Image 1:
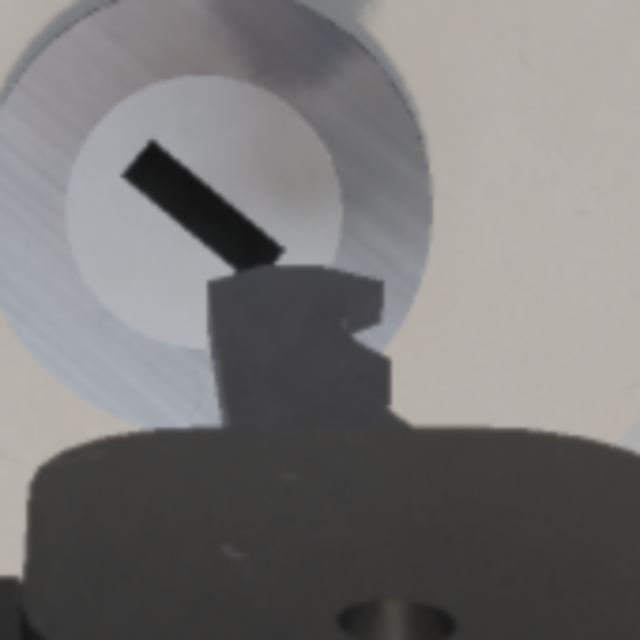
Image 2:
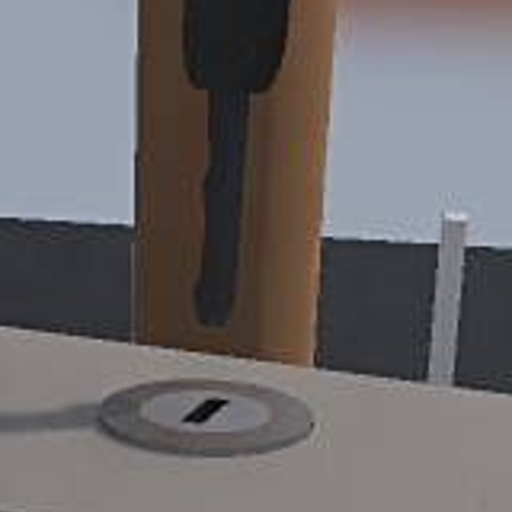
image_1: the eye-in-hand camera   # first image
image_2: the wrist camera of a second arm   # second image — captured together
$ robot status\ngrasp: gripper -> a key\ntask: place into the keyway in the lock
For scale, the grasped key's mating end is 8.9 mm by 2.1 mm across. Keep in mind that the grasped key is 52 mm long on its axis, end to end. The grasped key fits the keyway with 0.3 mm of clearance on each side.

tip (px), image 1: [291, 285]
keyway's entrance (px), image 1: [203, 212]
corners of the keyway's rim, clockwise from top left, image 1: [151, 137], [286, 249], [254, 287], [119, 175]
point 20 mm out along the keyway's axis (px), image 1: [191, 294]
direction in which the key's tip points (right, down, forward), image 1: [0.00, -0.19, 0.98]
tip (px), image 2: [210, 324]
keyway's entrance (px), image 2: [205, 411]
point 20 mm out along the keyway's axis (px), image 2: [211, 238]
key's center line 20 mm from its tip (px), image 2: [223, 149]
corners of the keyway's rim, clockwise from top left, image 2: [179, 421], [208, 397], [230, 401], [202, 424]
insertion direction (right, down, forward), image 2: [-0.02, 0.95, 0.30]
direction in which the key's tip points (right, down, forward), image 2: [-0.06, 0.97, 0.22]
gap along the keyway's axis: 8.9 mm
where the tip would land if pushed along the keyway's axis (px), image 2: [208, 397]
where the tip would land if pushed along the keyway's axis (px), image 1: [290, 249]
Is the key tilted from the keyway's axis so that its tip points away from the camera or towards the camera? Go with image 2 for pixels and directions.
towards
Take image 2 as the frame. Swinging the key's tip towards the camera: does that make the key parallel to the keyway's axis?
no
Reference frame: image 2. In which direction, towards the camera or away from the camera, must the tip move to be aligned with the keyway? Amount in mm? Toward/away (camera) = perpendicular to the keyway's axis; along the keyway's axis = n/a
5.1 mm towards
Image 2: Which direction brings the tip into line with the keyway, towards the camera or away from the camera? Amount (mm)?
5.1 mm towards
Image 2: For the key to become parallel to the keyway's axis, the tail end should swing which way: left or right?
left
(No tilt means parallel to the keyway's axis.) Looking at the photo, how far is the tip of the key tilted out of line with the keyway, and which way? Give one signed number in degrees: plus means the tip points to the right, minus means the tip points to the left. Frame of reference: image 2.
-2°
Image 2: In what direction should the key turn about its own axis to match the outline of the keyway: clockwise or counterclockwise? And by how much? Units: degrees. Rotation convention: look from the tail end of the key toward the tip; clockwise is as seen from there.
39° clockwise
